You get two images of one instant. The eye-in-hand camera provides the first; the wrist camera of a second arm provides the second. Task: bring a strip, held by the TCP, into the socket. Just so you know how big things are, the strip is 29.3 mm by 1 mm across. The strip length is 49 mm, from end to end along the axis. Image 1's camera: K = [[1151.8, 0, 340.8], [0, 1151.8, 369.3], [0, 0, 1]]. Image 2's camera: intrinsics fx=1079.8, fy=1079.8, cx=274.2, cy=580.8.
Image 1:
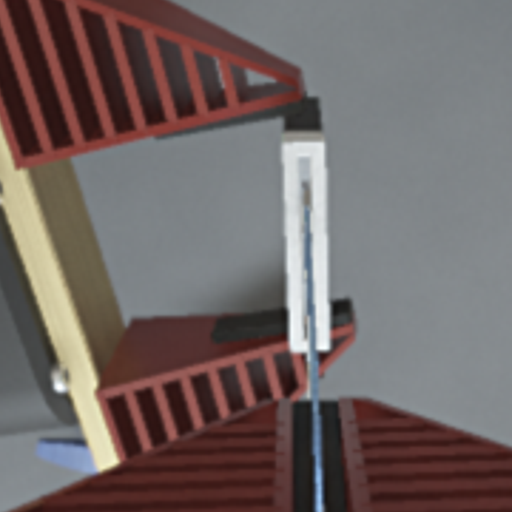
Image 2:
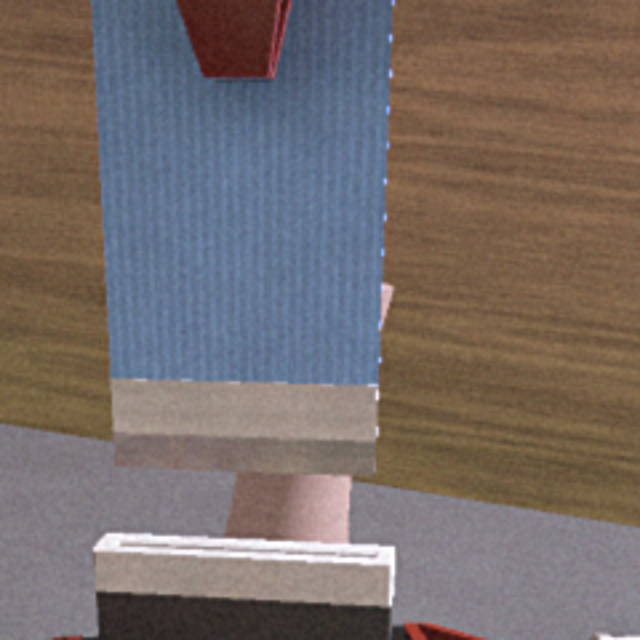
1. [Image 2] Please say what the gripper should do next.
It's lined up and straight, so slide it straight in.

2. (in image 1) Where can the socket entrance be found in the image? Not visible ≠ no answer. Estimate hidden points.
(306, 251)

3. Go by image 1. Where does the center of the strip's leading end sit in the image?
(308, 276)

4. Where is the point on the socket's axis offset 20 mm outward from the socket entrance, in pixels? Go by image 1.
(309, 308)

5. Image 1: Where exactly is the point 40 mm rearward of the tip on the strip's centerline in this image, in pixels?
(315, 419)

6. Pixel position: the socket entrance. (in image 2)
(244, 548)

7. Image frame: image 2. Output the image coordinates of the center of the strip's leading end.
(243, 470)

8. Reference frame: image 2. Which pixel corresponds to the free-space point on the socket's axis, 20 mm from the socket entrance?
(242, 374)

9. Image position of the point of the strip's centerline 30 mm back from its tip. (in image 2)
(241, 185)

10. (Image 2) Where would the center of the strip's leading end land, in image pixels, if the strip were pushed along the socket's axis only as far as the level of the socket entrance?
(244, 548)

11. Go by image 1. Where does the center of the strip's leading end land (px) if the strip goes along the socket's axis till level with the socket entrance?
(306, 251)

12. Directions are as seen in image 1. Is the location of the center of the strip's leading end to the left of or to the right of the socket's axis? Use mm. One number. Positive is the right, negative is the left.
0.0

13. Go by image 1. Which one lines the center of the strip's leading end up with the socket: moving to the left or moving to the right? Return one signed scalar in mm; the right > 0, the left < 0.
0.0

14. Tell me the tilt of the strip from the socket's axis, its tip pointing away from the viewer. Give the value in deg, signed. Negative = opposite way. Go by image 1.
0
